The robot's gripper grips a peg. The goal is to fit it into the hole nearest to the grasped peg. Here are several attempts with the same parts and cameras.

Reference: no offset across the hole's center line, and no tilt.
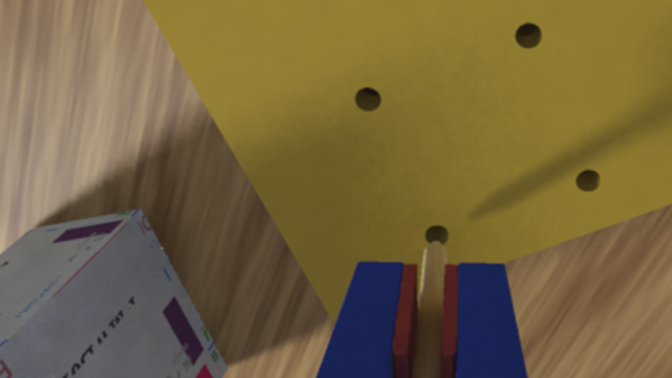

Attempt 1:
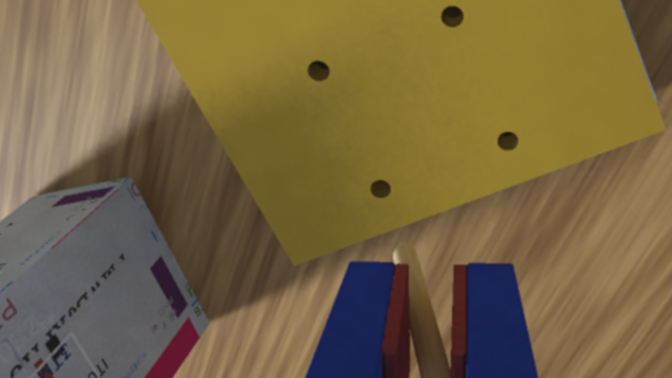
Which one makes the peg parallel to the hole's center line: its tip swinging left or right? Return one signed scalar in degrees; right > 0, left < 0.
14
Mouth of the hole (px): (380, 189)
